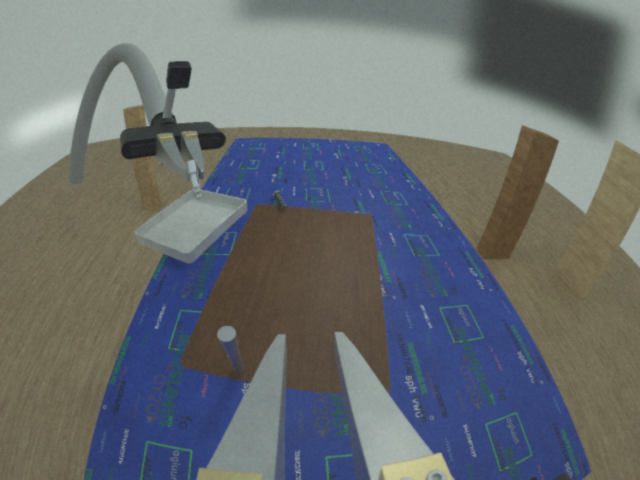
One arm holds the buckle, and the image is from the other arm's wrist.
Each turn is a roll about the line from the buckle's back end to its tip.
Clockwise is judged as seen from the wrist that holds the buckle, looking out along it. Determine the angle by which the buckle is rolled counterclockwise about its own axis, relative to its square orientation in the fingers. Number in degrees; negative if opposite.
-17.6
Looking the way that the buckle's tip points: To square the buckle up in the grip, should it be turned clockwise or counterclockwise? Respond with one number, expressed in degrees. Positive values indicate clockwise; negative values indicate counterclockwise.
-17.6
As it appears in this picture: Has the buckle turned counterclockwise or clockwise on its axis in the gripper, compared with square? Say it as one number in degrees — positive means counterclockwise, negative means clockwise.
17.6
